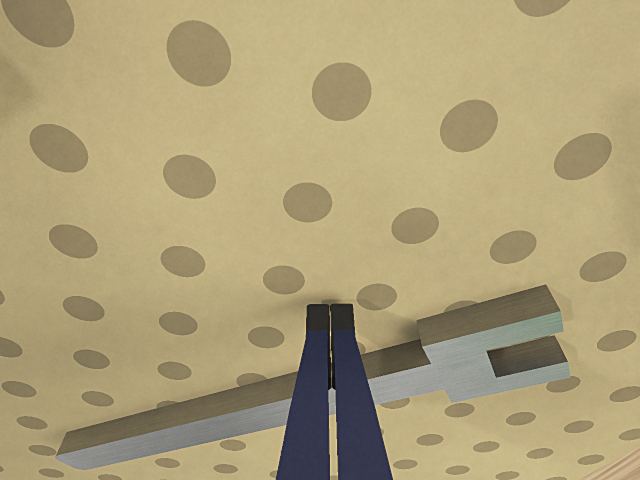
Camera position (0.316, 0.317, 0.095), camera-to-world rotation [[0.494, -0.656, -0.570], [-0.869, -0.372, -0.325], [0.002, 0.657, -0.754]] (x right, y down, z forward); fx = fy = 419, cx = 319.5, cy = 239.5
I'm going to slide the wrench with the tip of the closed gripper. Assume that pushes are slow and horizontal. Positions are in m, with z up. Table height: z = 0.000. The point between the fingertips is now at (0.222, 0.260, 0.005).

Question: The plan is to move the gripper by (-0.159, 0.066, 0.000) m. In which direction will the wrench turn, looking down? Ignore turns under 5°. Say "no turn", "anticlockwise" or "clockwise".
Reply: no turn

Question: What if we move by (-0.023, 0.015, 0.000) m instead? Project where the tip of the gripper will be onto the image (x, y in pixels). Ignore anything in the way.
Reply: (259, 332)
